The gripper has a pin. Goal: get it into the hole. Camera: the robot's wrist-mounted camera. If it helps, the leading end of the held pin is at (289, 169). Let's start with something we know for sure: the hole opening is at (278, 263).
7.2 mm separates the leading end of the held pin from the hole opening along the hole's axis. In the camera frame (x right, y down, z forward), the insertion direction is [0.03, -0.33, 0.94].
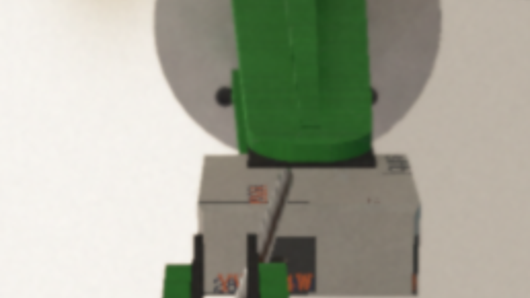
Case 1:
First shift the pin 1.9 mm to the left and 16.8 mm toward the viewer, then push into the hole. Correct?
No. That move goes the wrong way. Swing the pin's tail end 8.1° to the right and 3.6° toward the viewer, pivoting on its tip. Move the pin 1.9 mm to the left and 16.8 mm away from the viewer. Then slide it straight in.
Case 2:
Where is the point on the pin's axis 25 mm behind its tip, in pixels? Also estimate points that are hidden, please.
(263, 244)
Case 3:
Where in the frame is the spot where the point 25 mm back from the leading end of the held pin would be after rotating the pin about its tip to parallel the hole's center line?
(292, 232)
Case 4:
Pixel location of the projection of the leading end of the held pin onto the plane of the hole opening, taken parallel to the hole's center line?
(288, 153)
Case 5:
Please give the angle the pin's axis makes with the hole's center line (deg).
8.9°
